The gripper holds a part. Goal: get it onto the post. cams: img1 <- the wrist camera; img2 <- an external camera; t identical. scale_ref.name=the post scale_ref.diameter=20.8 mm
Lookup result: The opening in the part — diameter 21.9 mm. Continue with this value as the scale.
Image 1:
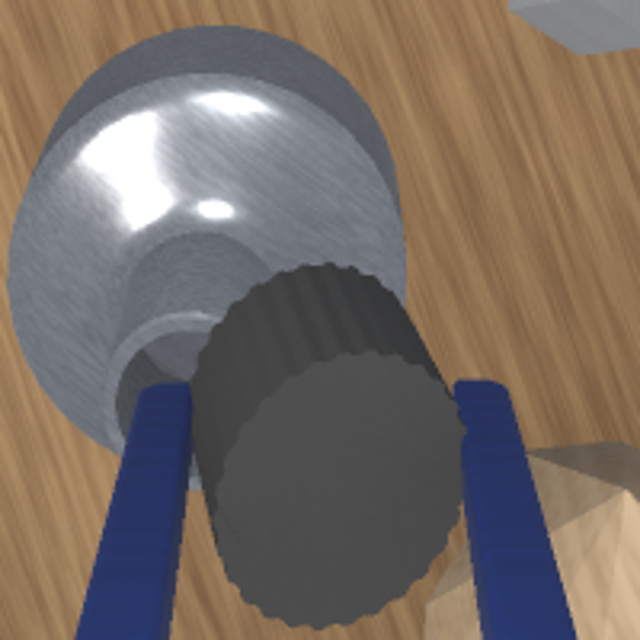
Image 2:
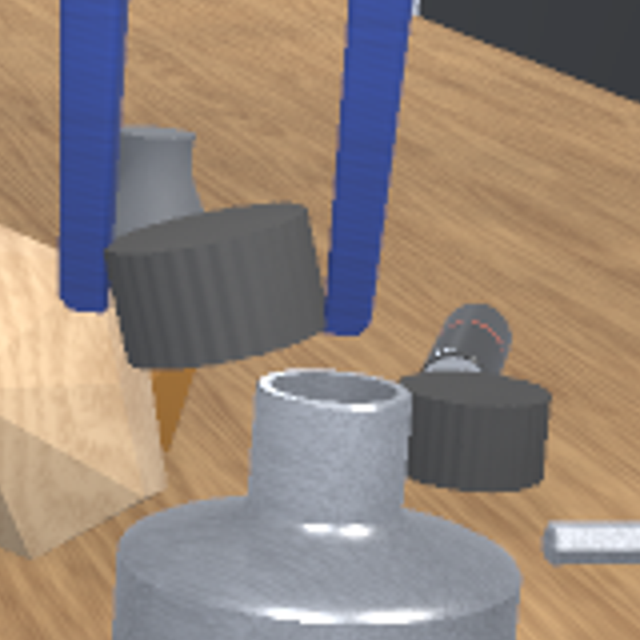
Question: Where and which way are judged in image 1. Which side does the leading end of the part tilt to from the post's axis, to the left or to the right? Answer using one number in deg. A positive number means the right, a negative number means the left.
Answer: -15
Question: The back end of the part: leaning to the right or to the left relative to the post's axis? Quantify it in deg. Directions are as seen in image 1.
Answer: right, 15°
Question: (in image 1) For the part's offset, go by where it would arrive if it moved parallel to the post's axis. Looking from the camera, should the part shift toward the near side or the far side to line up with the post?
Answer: Far side
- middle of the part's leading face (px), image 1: (306, 385)
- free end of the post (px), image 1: (188, 403)
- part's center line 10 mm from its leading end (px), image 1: (331, 451)
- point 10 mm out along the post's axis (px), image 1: (178, 472)
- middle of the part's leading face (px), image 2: (228, 341)
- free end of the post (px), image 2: (334, 387)
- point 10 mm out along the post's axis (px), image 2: (340, 313)
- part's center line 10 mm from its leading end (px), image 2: (213, 266)
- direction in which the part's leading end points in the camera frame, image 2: [0.18, 0.95, 0.27]
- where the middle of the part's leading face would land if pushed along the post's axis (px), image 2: (225, 389)
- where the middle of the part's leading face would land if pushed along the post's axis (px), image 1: (306, 345)
